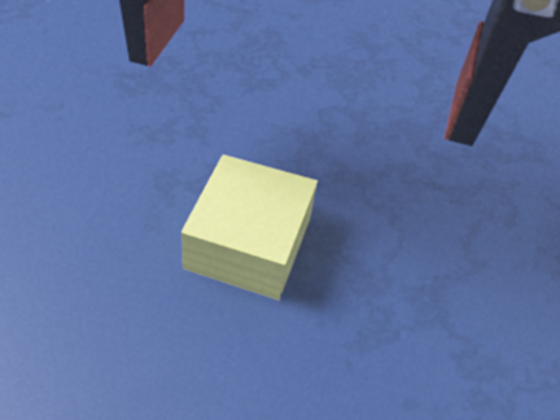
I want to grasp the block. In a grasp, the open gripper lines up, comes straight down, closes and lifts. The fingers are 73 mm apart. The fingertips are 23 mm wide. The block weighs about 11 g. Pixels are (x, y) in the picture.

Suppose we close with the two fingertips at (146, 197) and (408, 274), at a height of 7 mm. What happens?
It's held firmly, and lifts cleanly.
